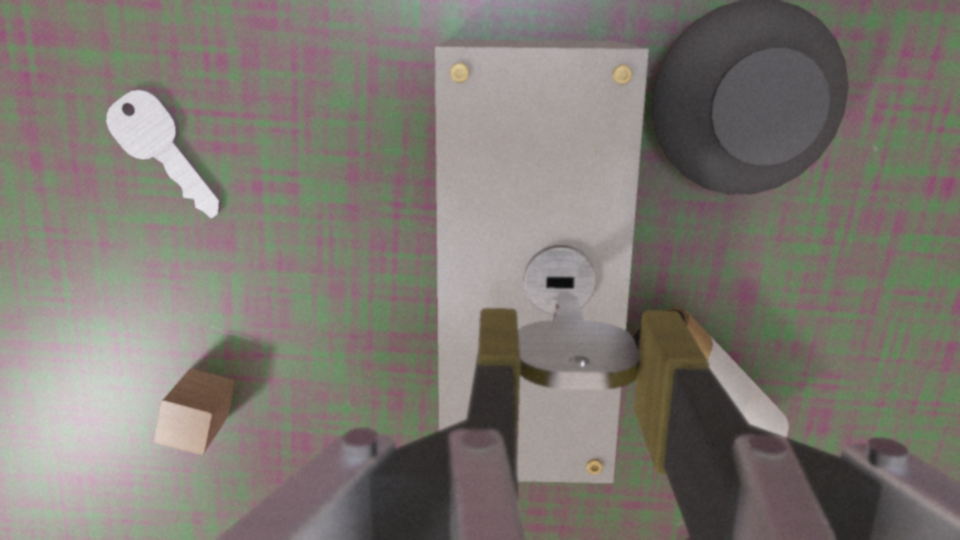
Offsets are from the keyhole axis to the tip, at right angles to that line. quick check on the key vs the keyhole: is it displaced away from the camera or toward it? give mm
away from the camera, 1.3 mm

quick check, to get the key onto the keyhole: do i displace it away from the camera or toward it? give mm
toward the camera, 1.3 mm

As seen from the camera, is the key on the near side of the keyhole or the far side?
far
